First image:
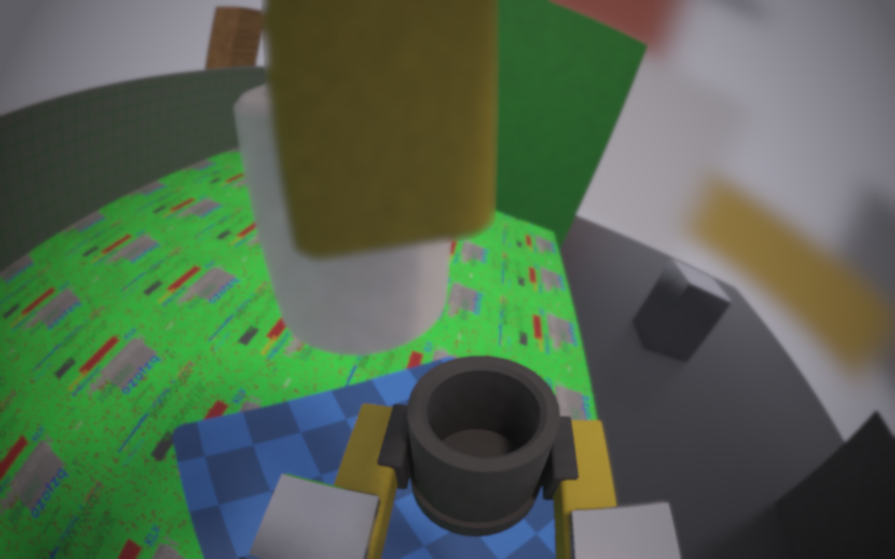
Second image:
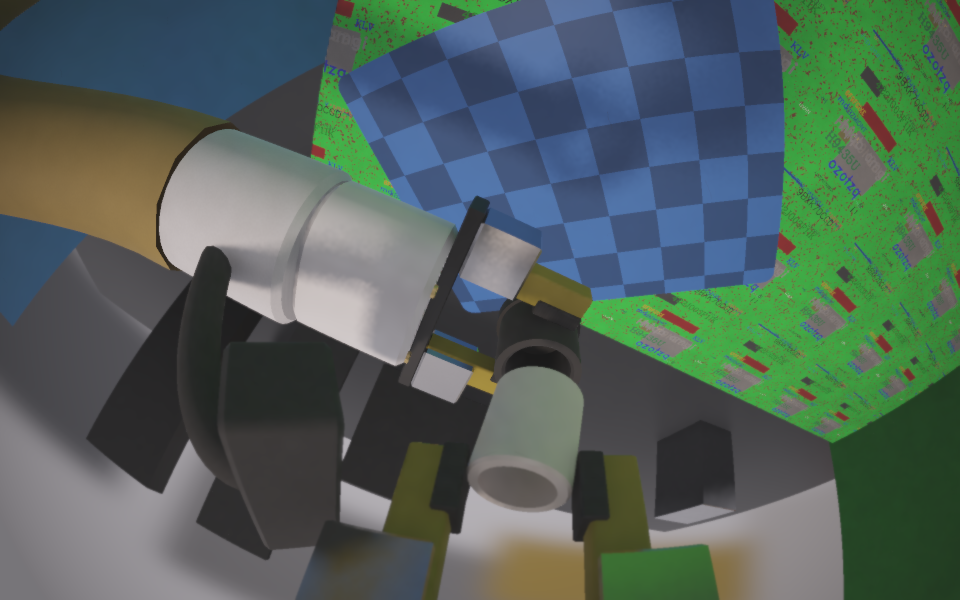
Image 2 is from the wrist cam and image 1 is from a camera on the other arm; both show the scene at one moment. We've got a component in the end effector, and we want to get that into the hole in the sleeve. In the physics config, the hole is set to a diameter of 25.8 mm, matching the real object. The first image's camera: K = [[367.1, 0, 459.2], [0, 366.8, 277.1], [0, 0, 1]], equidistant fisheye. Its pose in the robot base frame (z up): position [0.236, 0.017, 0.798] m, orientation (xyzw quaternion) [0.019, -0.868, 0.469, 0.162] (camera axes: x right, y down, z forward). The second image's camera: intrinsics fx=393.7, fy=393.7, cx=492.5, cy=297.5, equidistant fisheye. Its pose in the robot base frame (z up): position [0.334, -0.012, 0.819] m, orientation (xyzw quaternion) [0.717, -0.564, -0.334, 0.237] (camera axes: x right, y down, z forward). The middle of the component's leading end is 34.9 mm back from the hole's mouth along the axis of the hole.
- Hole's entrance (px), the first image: (484, 406)
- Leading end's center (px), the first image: (361, 289)
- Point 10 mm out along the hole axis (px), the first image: (487, 374)
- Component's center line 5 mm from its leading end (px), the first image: (358, 262)
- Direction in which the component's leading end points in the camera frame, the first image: [-0.08, 0.78, 0.62]
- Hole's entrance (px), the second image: (537, 373)
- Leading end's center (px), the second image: (538, 399)
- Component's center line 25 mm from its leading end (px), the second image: (521, 472)
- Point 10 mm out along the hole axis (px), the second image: (537, 392)
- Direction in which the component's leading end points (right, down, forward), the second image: [0.25, -0.52, 0.81]
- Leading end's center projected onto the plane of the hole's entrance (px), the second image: (539, 327)
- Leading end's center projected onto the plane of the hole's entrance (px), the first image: (385, 430)
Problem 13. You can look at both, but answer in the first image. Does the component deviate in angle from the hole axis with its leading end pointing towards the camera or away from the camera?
Away
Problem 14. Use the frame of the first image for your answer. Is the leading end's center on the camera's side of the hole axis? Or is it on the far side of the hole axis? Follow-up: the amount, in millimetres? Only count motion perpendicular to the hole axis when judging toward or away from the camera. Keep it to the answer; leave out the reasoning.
Camera's side, 6.4 mm
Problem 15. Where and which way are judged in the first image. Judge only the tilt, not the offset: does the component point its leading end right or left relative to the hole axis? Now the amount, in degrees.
Left, 2.5°
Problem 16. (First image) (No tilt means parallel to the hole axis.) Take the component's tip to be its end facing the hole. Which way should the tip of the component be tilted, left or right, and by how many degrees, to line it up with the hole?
Right, 2.5 degrees
